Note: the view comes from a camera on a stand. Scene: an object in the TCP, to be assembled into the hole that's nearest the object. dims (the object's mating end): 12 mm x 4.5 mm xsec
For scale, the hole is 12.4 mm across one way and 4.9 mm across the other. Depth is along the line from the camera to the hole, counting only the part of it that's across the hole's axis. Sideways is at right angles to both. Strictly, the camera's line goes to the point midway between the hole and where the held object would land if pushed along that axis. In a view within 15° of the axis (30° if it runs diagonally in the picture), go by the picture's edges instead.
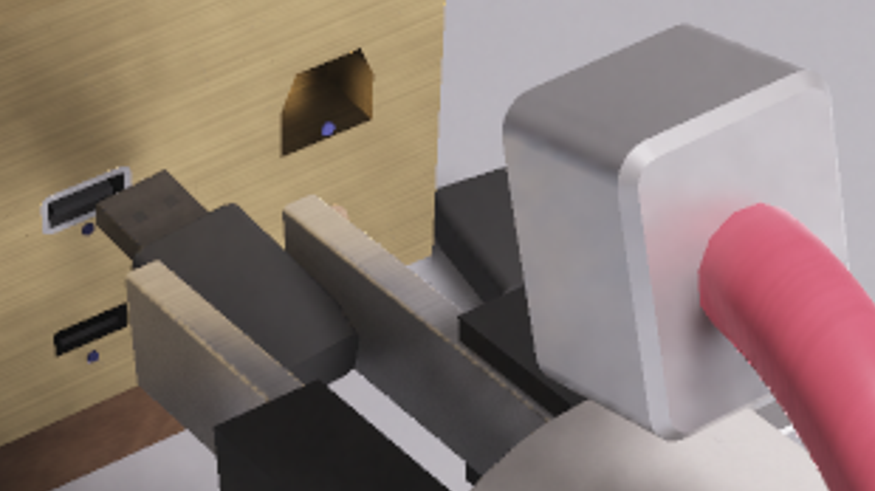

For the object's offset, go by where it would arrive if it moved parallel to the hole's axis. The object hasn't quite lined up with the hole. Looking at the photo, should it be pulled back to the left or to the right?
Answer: It should be pulled back to the left.
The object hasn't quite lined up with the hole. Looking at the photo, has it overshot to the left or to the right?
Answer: It has overshot to the right.
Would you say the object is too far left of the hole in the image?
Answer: No
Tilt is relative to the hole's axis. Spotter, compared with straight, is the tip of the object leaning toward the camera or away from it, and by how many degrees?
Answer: Toward the camera, 8°
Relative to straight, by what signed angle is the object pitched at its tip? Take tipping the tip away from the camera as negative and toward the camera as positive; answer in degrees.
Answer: +8°
